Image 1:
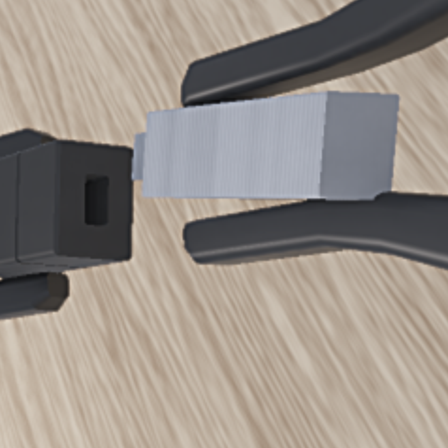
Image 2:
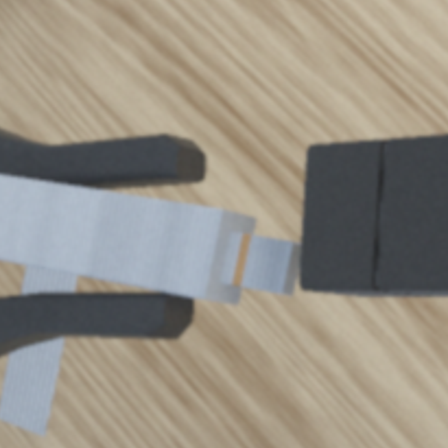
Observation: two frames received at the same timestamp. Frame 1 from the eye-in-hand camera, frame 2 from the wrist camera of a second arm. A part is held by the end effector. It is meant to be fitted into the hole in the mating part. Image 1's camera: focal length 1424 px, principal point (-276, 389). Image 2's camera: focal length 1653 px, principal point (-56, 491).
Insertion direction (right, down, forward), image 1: [-0.34, 0.02, 0.94]
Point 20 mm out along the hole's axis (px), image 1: (217, 171)

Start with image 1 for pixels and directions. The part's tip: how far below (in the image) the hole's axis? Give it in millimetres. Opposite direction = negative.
-3.2
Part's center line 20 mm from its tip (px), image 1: (246, 151)
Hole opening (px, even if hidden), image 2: (332, 222)
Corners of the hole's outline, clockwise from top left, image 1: (85, 173), (108, 175), (107, 226), (84, 224)
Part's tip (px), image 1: (142, 157)

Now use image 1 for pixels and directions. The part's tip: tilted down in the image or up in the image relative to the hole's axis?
Up

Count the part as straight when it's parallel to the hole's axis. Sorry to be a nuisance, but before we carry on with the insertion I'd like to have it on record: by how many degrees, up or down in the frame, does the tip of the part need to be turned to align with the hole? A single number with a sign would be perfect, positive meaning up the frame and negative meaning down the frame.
-6°

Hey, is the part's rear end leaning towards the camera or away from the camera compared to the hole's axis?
Towards

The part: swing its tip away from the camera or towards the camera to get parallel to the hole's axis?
Towards

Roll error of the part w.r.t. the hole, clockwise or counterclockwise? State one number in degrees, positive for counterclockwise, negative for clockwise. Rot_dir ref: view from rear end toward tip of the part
3
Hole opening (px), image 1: (96, 200)
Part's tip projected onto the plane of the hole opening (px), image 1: (112, 165)

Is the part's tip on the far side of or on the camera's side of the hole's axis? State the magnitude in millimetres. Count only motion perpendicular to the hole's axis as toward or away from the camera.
3.1 mm to the far side

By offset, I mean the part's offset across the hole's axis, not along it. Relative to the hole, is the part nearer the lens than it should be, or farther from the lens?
Farther
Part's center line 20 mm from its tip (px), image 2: (116, 238)
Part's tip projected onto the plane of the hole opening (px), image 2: (342, 268)
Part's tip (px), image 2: (293, 269)
